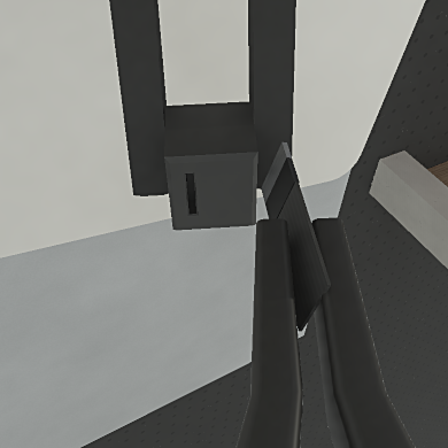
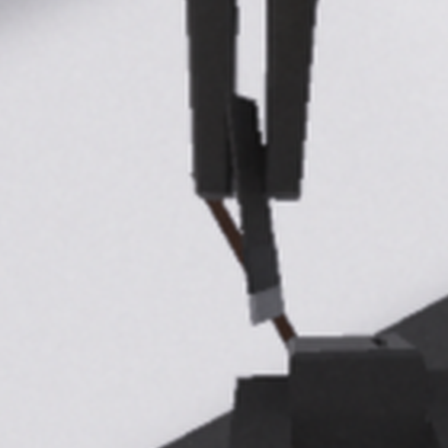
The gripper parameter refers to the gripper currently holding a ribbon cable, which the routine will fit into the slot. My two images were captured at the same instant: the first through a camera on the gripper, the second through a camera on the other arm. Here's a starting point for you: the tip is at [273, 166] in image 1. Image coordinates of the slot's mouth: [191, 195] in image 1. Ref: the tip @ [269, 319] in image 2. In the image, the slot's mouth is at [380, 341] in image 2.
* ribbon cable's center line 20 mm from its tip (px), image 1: [298, 252]
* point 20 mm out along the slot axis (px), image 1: [193, 279]
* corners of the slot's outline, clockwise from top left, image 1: [185, 174], [193, 174], [196, 214], [189, 215]
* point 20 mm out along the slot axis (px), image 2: [373, 207]
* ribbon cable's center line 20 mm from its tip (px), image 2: [251, 172]
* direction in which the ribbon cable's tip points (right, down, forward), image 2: [0.12, 0.99, -0.07]
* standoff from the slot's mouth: 5 mm
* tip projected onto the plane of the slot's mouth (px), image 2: [270, 355]
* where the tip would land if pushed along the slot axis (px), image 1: [270, 147]

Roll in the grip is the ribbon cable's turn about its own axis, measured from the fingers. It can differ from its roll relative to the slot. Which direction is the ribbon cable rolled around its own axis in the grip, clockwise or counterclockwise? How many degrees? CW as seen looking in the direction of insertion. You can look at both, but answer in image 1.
clockwise, 16.8°

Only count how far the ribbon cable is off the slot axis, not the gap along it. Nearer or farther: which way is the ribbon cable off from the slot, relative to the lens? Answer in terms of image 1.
Nearer

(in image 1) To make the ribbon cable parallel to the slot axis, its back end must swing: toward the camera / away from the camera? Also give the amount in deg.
away, 1.5°

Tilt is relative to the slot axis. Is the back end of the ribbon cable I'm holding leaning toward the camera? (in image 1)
Yes.

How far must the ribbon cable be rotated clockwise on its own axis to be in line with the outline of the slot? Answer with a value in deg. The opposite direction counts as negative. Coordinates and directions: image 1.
-17.0

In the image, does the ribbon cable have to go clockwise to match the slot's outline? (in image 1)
No.

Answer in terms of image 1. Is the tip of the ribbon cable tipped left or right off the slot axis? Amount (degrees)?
left, 5.1°

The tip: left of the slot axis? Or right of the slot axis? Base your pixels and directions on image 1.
right
